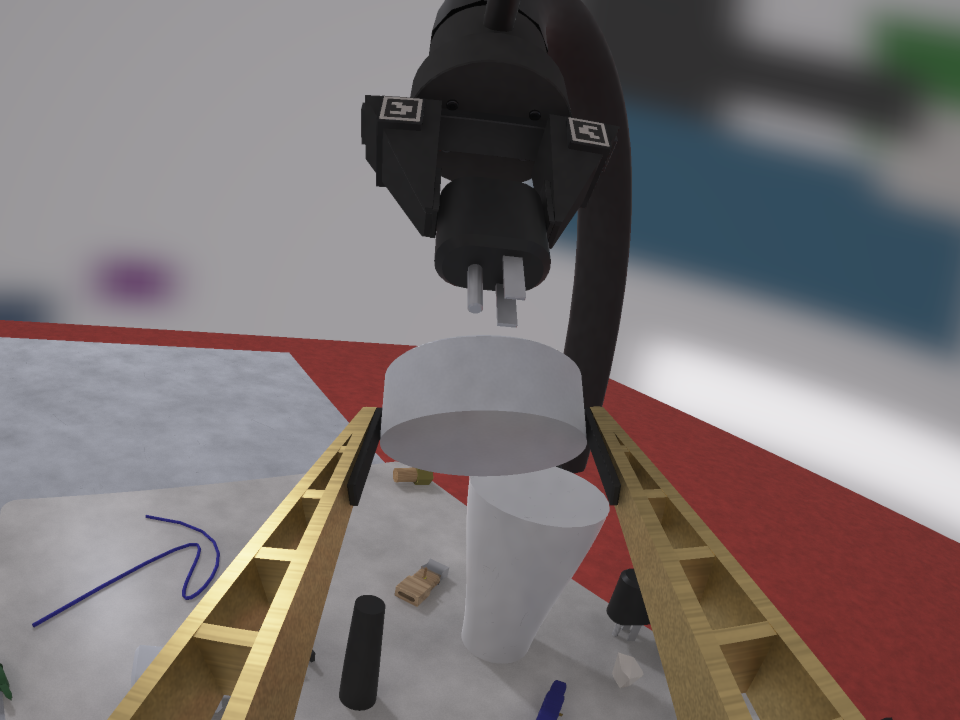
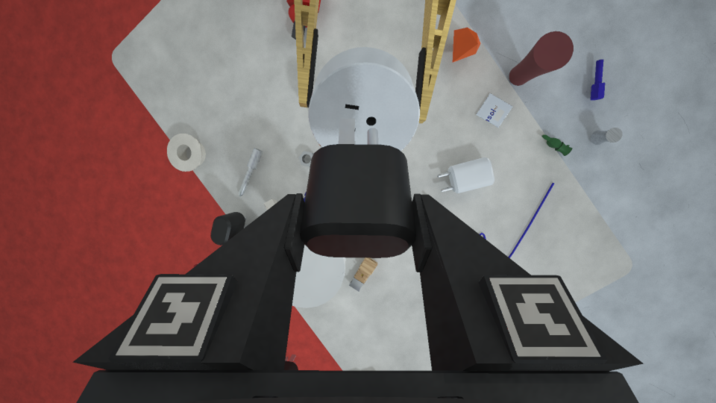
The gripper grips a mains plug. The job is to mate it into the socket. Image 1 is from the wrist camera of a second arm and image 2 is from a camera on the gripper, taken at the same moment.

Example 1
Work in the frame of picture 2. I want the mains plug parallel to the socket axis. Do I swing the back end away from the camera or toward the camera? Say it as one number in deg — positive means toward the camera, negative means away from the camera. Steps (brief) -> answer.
If it were straight, the mains plug would be seen about 33° from end-on
It's seen about 42° from end-on
Its back end leans 42 - 33 = 9° away from the camera, so its leading end points toward the camera
Answer: 9
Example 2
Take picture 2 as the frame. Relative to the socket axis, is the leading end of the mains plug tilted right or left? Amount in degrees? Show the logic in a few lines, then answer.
Leading end at (359, 131)
50 mm back along its center line: (357, 232)
If it were straight, that would be at (359, 219)
The difference has a component of 2.2 px left
At about 3.03 px/mm, that's 2.2 / 3.03 = 0.7 mm
Its back end leans asin(0.7 / 50) = 1° that way, so its leading end points right
Answer: 1 degree right
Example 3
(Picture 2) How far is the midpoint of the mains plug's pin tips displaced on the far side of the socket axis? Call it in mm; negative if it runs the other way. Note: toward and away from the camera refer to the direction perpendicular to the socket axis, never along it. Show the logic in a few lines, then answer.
Picture 2: leading end at (359, 131), socket at (360, 119)
Picture 1: leading end at (494, 311), socket at (490, 381)
Let g be the gap along the axis, d the offset away from picture 2's camera, and s the offset to the right in picture 2
s ≈ -0.3 mm
In picture 2 it looks 4.8 mm out along the axis: 0.51 g + 0.86 d = 4.8
In picture 1 it looks 21.2 mm out along the axis: 0.9 g - 0.42 d + 0.08 s = 21.2
Solving: g = 20.5 mm, d = -6.6 mm
Answer: -6.6
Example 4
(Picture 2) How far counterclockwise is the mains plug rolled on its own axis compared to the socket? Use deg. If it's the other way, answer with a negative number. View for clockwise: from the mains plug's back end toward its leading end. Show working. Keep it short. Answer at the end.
Across its leading end, its midline runs from (341, 130) to (377, 131)
Matched to the socket, that would run from (341, 128) to (377, 133)
So it's rolled about 8° counterclockwise
Answer: 8
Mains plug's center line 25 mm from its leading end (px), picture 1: (492, 255)
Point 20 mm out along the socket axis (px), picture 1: (489, 323)
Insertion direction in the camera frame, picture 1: [0.00, 0.89, -0.46]
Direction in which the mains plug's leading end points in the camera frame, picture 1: [0.01, 0.80, -0.60]
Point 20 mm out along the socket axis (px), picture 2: (360, 142)
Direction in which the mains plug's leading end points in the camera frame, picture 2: [0.01, -0.84, 0.54]
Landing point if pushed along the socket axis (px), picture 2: (359, 108)
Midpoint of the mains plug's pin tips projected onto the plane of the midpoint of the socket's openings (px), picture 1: (495, 372)
